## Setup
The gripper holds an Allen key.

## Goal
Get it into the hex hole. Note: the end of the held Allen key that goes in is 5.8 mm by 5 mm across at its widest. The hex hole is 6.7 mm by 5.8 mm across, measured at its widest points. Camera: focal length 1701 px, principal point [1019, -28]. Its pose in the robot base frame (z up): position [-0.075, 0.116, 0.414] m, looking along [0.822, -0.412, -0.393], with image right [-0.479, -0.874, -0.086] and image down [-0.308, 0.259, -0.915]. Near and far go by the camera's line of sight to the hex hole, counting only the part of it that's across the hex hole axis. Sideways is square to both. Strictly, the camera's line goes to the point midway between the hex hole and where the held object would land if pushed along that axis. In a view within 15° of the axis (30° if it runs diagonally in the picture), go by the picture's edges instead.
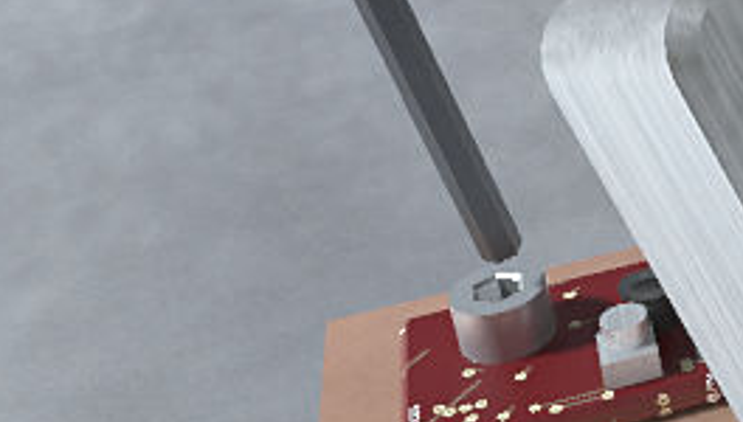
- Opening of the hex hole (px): [497, 287]
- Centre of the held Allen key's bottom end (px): [503, 252]
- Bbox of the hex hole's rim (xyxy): [475, 275, 519, 299]
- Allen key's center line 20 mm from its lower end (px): [447, 136]
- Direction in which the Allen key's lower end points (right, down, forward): [0.23, 0.85, 0.48]
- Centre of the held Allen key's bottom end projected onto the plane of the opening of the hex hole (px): [512, 286]
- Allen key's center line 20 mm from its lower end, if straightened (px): [473, 124]

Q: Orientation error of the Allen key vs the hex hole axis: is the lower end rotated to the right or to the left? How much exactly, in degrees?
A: 10.1 degrees right

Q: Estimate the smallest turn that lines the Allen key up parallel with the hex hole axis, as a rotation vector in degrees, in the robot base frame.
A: [10, 1, 0]

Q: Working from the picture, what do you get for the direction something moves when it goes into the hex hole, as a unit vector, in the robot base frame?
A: [0.00, 0.00, -1.00]

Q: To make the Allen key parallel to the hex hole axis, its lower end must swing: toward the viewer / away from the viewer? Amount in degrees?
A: 2.4 degrees toward

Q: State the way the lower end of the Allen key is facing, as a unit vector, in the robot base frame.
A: [0.02, -0.18, -0.98]

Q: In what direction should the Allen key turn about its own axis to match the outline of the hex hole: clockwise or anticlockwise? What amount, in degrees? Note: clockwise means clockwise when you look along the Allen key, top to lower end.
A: Hard to tell from this view: probably between 0.0 degrees and 30.0 degrees anticlockwise. A closer look or another angle would help.

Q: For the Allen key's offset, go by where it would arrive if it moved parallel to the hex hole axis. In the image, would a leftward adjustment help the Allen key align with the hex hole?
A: Yes

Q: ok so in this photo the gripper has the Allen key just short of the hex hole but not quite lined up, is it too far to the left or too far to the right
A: too far to the right

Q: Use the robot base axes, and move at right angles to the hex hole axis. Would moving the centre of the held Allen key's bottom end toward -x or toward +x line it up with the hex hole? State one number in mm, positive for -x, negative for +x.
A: -0.9

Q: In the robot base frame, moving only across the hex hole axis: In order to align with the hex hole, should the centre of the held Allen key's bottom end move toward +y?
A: Yes
